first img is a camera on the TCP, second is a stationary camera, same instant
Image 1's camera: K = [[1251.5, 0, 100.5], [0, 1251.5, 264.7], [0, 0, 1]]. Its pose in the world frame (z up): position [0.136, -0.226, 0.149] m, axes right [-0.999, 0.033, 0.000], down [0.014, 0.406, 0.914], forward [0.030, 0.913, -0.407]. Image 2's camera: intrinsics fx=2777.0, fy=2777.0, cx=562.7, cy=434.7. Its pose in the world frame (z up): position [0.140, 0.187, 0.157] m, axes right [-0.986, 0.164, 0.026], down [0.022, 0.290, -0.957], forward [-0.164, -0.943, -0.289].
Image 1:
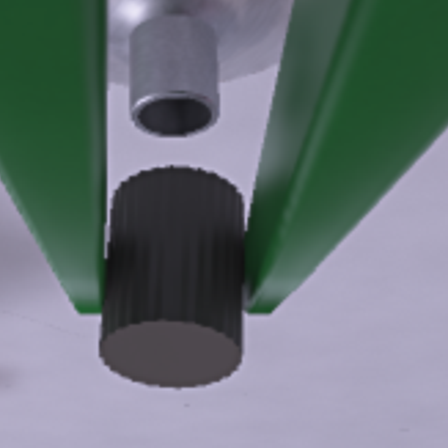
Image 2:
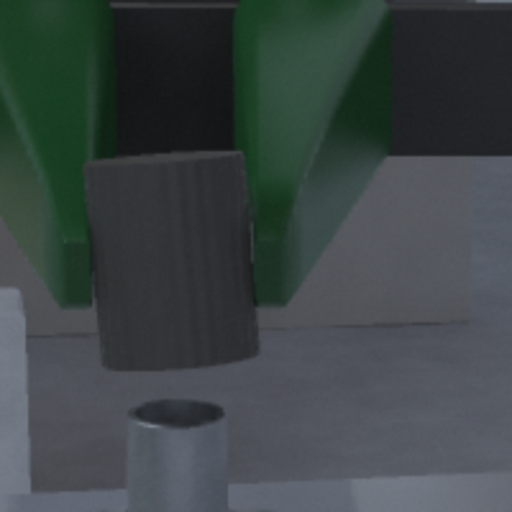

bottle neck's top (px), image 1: (174, 116)
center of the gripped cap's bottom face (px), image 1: (177, 205)
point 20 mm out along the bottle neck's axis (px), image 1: (179, 271)
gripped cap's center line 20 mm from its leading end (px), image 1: (170, 351)
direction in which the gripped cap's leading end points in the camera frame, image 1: [0.07, -0.85, 0.53]
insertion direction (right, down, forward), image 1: [0.00, -0.91, 0.41]
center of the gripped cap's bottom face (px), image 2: (181, 359)
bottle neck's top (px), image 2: (176, 412)
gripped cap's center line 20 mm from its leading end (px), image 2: (163, 164)
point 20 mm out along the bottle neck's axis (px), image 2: (173, 227)
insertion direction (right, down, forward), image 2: [-0.03, 0.96, 0.29]
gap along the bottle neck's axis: 8 mm
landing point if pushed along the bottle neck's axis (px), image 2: (182, 433)
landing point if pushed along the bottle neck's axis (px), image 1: (176, 148)
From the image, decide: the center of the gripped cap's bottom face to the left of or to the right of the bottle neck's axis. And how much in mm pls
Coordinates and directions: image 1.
0 mm
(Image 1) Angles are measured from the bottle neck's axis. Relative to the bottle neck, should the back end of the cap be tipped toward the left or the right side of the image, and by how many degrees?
Toward the right side, 4 degrees
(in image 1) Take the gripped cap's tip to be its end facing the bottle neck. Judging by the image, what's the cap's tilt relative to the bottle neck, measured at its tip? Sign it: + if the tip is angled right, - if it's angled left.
4°
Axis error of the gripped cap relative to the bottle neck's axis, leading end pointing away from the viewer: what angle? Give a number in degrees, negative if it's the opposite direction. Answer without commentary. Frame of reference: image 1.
8
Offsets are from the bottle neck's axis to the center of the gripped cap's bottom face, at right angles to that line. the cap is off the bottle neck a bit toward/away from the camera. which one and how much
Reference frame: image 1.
away, 8 mm
